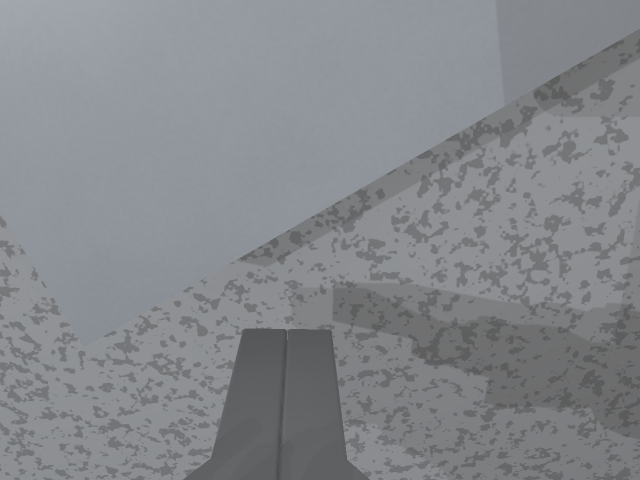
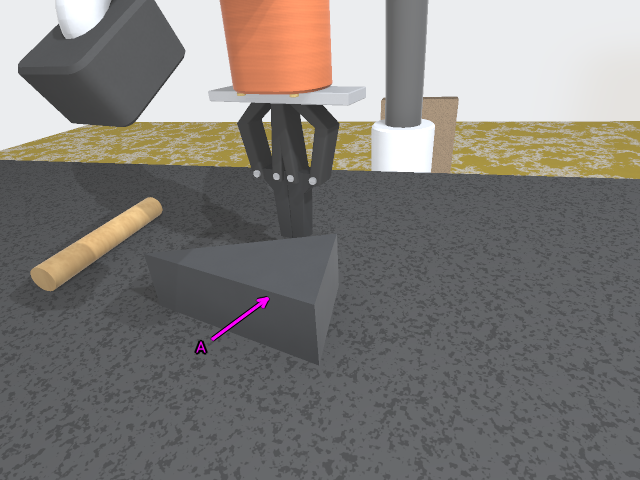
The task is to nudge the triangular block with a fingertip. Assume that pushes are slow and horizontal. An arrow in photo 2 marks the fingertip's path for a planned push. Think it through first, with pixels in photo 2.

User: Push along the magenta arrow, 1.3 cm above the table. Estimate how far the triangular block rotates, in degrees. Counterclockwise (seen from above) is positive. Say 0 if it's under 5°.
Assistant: Center of mass: [266, 288]
Path: [212, 338] to [267, 298]
Looking along the push, its line passes 0.1 cm right of the center of mass.
That leaves almost no lever to turn it.
Answer: 0
